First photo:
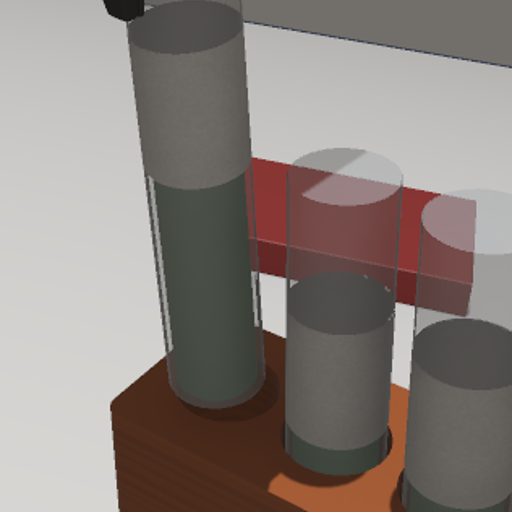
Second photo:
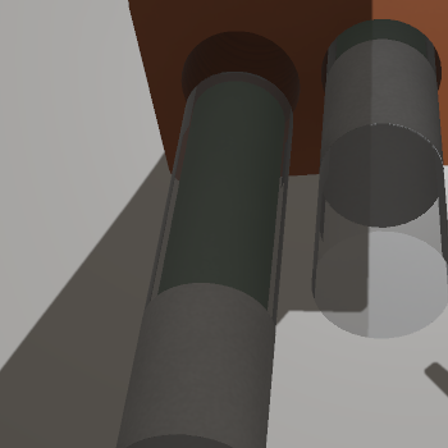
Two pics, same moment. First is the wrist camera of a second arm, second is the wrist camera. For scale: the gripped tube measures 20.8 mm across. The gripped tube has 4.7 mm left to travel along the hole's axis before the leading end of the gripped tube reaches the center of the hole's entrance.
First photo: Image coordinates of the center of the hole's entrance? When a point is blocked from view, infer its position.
[228, 386]
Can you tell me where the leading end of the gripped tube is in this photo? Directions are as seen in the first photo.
[217, 378]
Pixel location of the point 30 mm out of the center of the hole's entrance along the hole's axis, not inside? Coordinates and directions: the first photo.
[225, 273]
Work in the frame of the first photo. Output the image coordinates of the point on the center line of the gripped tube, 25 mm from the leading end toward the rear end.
[208, 287]
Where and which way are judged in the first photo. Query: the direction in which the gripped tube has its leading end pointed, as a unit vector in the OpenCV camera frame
[0.12, 0.83, 0.55]
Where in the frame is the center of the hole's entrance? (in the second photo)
[240, 86]
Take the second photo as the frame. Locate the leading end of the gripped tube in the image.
[239, 114]
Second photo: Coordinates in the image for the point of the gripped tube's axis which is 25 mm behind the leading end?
[227, 199]
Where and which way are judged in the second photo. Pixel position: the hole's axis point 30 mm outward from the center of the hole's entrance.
[224, 174]
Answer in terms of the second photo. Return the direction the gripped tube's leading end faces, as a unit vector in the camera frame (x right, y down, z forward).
[0.03, -0.74, 0.67]
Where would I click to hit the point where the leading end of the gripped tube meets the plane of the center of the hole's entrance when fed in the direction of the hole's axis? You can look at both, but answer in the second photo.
[242, 102]
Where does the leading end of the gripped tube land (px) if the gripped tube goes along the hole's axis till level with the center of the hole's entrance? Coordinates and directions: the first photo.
[217, 394]
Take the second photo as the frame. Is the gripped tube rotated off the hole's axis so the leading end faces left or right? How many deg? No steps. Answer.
1° left
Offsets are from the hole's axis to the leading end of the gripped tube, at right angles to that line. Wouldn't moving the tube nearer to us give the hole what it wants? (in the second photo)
Yes
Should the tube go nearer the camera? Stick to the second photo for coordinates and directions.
Yes
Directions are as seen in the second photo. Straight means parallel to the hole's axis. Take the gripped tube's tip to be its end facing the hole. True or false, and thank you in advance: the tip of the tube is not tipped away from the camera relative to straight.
True
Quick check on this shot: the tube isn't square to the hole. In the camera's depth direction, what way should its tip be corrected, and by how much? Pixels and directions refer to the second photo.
Away from the camera, 4°
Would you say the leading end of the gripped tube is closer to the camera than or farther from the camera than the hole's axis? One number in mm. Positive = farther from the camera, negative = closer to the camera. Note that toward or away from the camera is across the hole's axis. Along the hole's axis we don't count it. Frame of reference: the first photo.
-2.6
